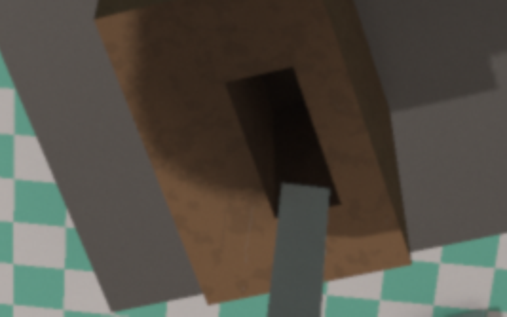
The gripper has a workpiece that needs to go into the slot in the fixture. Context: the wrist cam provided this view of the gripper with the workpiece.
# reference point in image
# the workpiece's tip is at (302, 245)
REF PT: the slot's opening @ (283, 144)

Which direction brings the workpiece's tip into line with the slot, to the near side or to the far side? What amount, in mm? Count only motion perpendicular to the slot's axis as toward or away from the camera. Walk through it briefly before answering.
Tip at (302, 245), slot at (283, 144)
Gap along the axis ≈ 10.6 mm
Pushed straight in, it lands at (300, 186)
Its miss has a component of 42.4 px to the far side
Scale that way ≈ 6.61 px/mm
Offset = 42.4 / 6.61 = 6.4 mm
=> 6.4 mm to the near side
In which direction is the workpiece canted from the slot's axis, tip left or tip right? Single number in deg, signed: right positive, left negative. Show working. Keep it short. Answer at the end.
Tip at (302, 245)
10 mm back along its center line: (296, 308)
If it were straight, that would be at (304, 307)
The difference has a component of 8.1 px left
At about 8.99 px/mm, that's 8.1 / 8.99 = 0.9 mm
Its tail end leans asin(0.9 / 10) = 5° that way, so its tip points right
=> 5
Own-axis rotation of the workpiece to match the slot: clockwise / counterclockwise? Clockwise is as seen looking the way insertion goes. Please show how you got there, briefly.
Across its tip, its midline runs from (279, 242) to (325, 248)
Matched to the slot, that would run from (280, 248) to (324, 242)
So it's rolled about 19° clockwise
=> Counterclockwise
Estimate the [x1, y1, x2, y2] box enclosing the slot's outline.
[224, 66, 341, 218]
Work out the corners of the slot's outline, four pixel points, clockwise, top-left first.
(224, 82), (293, 66), (341, 204), (274, 218)
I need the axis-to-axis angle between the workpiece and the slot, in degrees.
5
